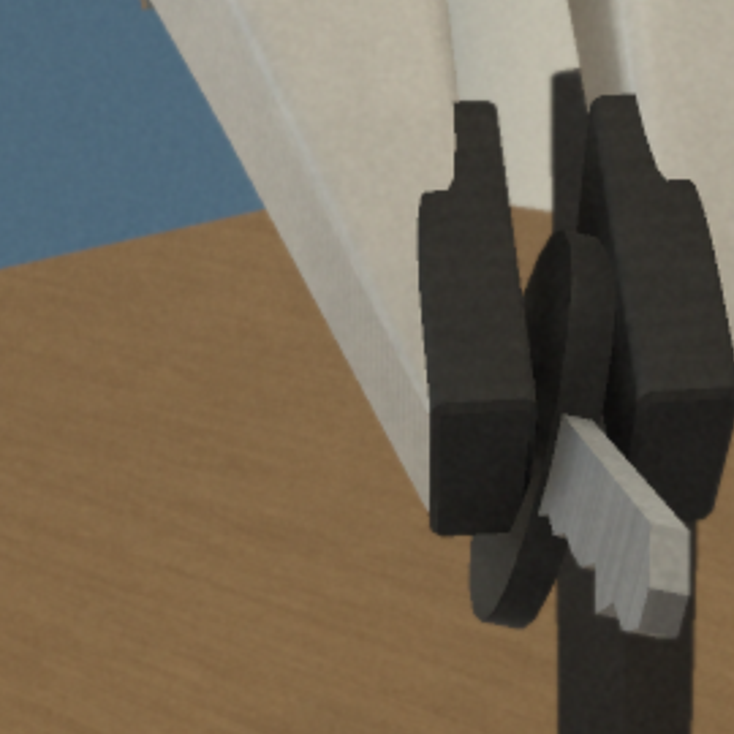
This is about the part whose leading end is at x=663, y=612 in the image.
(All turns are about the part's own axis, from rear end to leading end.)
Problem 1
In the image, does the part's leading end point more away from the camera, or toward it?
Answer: toward

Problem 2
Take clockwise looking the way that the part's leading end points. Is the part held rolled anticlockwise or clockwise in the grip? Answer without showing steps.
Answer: anticlockwise

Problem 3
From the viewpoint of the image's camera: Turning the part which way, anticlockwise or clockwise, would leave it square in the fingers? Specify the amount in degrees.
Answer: 15.5° anticlockwise

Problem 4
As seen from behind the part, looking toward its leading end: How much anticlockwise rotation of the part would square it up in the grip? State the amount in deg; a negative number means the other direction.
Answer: -15.5
